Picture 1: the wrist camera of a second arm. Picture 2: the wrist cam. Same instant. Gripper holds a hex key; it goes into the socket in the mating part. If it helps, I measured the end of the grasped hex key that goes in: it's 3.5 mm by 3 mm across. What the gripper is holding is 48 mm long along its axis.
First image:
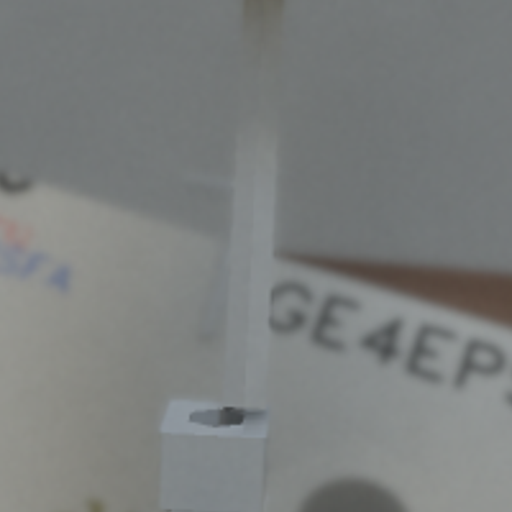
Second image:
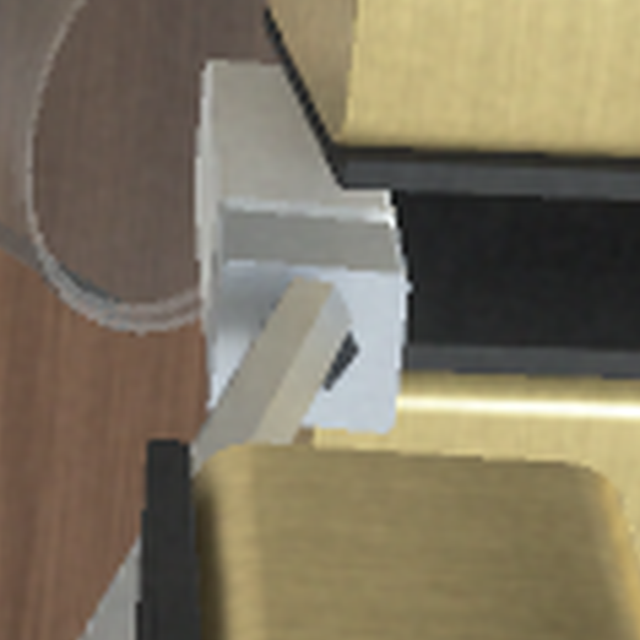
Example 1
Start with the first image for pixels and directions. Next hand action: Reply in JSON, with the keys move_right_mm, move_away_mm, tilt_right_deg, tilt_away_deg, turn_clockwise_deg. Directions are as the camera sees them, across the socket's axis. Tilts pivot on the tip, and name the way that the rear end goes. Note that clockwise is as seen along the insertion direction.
{"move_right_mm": -1.8, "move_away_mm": 0.1, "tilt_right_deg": -1, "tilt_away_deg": -16, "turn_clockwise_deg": 2}
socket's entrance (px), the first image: (216, 417)
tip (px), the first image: (244, 411)
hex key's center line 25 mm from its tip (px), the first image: (261, 51)
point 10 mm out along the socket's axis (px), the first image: (222, 273)
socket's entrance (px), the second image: (308, 346)
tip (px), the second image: (313, 311)
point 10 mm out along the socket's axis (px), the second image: (325, 462)
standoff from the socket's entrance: 0.6 mm
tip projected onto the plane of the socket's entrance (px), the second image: (312, 305)
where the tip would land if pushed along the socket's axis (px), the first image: (243, 419)
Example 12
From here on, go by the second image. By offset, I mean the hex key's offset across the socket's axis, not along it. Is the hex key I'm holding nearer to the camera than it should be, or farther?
It's nearer than it should be.
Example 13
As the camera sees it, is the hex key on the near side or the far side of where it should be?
the near side
